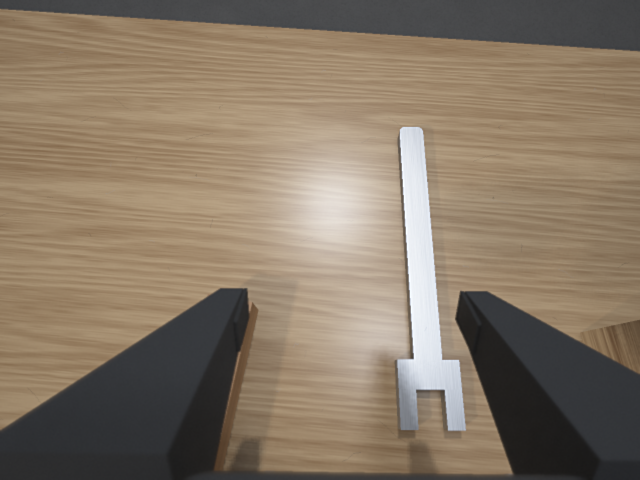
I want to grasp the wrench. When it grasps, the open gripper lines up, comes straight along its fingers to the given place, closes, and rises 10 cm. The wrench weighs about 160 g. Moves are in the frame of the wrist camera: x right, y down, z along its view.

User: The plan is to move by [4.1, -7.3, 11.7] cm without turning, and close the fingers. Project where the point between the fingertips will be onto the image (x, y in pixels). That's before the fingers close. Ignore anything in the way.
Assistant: [407, 149]

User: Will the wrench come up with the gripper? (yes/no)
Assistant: yes

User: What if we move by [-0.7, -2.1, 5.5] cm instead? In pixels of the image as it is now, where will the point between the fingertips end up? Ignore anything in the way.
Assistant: [328, 237]

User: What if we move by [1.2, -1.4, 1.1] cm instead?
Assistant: [384, 258]

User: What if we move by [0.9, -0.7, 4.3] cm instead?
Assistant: [365, 270]
